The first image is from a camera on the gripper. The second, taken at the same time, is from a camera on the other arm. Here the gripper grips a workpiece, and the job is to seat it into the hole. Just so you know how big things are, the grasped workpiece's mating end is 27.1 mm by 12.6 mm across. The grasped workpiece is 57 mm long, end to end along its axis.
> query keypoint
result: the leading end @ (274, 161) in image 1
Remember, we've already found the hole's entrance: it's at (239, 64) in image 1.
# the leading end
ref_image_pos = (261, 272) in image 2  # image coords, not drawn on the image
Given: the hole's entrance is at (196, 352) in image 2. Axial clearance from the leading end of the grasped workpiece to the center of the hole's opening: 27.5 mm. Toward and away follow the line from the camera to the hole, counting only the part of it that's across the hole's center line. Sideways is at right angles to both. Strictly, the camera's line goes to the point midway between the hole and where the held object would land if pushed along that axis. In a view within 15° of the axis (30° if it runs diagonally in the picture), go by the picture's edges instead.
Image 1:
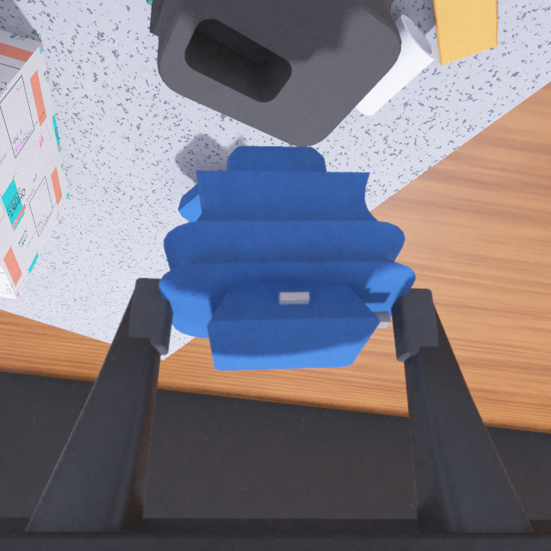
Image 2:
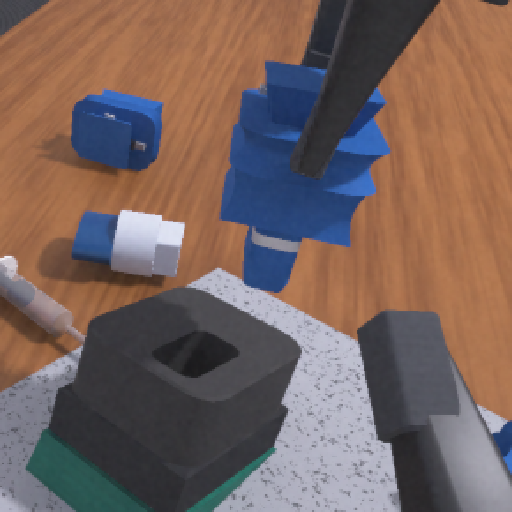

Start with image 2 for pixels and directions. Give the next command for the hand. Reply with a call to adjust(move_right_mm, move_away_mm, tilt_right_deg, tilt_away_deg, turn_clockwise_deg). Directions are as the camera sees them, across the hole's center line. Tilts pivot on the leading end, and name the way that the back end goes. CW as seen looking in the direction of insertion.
adjust(-10.2, -9.7, 2, 3, 30)

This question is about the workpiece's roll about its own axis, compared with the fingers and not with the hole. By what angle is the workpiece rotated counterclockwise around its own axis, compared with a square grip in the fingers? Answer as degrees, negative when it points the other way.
0.2

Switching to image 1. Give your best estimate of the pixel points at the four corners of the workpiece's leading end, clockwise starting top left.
(233, 145), (317, 146), (312, 175), (234, 174)

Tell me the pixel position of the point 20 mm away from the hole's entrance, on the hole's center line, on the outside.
(244, 111)

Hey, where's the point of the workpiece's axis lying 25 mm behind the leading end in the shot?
(280, 230)

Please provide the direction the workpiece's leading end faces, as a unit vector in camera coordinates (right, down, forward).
[-0.06, -0.85, 0.52]

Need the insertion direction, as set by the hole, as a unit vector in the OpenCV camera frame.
[-0.10, -0.88, 0.47]

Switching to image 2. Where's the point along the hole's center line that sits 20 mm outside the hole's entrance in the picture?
(215, 295)

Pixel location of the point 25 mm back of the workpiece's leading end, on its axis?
(285, 194)

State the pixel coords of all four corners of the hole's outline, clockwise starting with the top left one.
(145, 353), (201, 327), (245, 352), (190, 381)

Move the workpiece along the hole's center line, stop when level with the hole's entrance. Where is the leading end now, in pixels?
(233, 350)

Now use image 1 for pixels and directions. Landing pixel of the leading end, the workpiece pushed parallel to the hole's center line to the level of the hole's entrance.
(266, 97)

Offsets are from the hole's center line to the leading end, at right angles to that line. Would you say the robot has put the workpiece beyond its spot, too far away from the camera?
Yes

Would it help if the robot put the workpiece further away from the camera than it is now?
No

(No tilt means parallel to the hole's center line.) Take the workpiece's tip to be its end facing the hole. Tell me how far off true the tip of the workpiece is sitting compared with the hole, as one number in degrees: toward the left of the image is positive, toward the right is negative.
-2.3°
